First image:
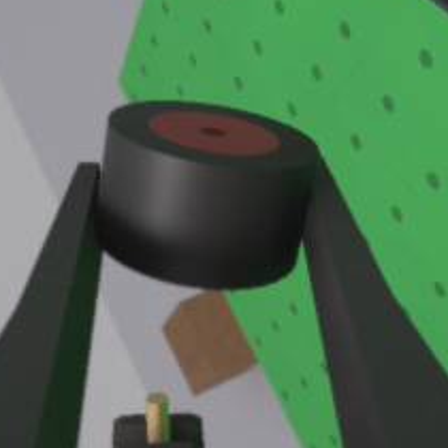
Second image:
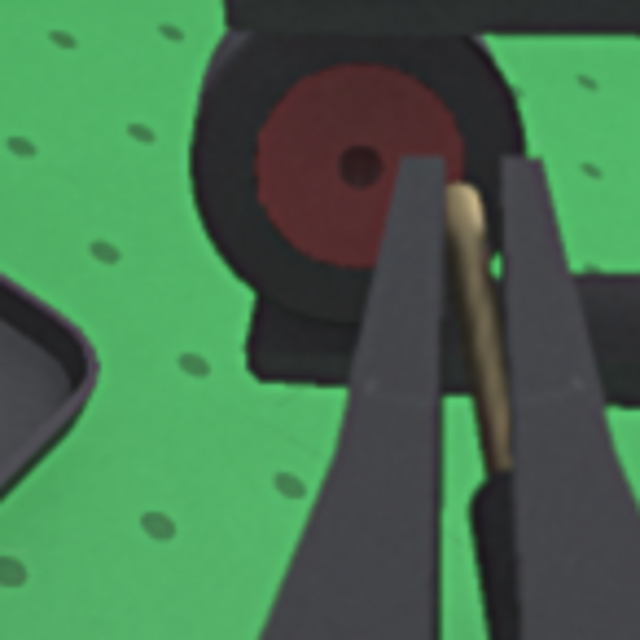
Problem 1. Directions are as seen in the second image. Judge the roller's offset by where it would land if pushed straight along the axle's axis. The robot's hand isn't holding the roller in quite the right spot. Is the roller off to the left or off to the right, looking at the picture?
It's off to the left.
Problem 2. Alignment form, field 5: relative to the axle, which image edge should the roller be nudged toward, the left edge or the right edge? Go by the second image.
Right edge
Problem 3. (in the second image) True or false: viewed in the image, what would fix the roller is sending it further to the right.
True
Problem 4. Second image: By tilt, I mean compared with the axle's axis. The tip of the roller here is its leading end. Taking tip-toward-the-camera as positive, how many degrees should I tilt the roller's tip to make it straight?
-10 degrees
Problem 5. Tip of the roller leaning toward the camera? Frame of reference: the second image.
Yes
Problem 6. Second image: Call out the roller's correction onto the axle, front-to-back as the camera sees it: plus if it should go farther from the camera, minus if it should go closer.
-6.6 mm
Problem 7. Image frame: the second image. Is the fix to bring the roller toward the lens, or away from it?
Toward the lens, 6.6 mm.
